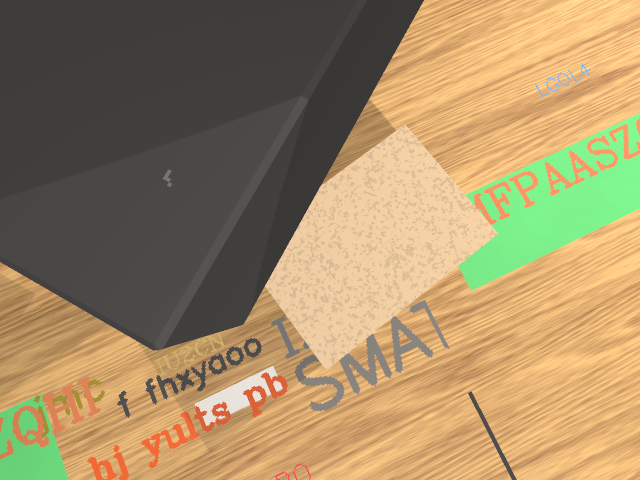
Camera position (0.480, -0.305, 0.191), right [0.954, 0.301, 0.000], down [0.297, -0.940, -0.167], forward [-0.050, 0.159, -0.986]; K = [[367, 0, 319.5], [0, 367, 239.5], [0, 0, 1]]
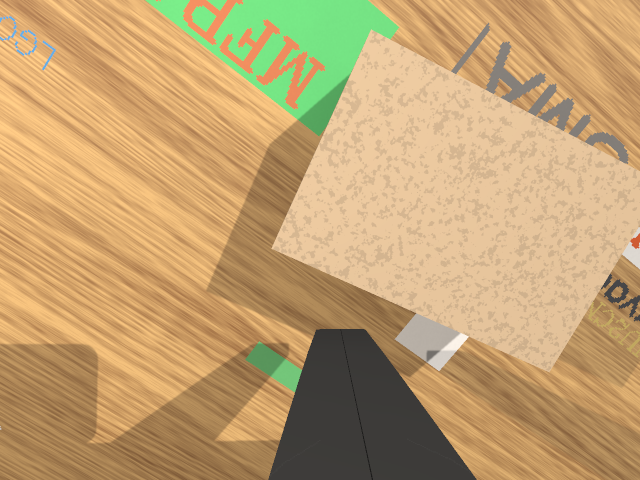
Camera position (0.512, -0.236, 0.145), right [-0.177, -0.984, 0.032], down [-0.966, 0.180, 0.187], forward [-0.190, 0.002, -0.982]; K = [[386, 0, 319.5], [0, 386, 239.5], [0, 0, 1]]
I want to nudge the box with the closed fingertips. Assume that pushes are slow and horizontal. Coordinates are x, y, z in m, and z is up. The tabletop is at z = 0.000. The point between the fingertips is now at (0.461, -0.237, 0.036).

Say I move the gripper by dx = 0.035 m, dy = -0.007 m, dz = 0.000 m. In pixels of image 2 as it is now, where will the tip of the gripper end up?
(342, 217)

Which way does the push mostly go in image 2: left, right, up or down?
up

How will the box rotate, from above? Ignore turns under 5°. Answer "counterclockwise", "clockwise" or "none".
clockwise

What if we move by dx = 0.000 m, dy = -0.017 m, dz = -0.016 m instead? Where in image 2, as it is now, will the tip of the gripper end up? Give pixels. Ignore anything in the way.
(383, 305)

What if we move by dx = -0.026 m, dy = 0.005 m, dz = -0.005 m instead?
(337, 404)

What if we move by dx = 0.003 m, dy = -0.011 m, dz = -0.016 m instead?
(367, 301)
